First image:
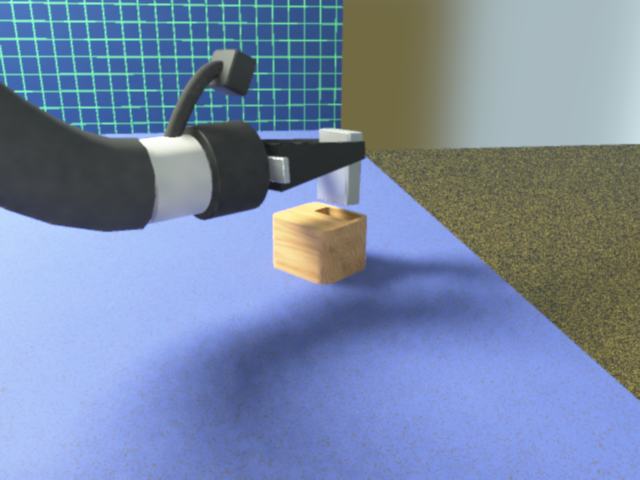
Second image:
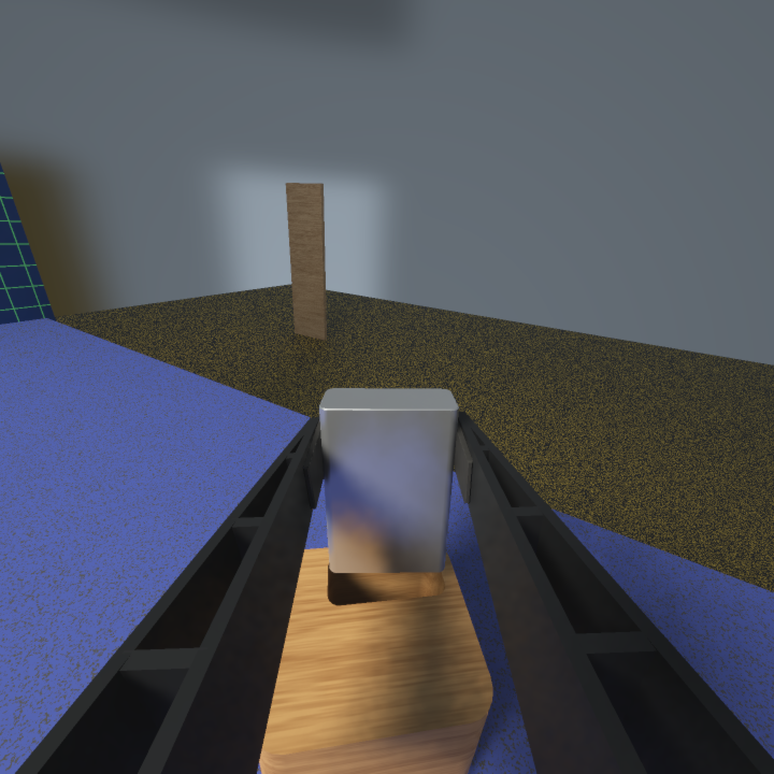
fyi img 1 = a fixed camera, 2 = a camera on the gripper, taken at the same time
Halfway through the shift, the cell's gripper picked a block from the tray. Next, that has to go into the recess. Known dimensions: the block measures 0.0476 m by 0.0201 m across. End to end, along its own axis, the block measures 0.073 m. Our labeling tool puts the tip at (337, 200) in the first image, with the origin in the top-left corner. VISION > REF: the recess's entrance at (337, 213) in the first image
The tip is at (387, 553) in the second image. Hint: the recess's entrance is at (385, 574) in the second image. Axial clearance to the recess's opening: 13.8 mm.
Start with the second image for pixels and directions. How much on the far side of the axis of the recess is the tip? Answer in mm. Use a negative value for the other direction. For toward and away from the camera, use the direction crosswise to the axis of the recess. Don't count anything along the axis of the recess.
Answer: -0.3

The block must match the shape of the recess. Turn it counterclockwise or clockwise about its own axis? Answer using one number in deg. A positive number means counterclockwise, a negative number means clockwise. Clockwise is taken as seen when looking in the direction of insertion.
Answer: 8

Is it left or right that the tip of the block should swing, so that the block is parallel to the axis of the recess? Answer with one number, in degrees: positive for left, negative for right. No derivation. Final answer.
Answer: 3

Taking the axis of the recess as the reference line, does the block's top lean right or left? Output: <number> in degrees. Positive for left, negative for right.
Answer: 3

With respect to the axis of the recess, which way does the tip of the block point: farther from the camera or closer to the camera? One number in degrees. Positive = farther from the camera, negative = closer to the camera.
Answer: -4
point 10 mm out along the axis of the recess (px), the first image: (337, 204)
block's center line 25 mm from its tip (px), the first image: (338, 177)
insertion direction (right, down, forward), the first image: [-0.01, 0.94, 0.34]
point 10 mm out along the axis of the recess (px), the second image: (386, 559)
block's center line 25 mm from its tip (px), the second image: (387, 506)
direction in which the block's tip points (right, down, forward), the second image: [-0.01, 0.93, 0.35]
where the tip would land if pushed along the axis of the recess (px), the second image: (385, 575)
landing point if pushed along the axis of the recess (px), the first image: (337, 213)
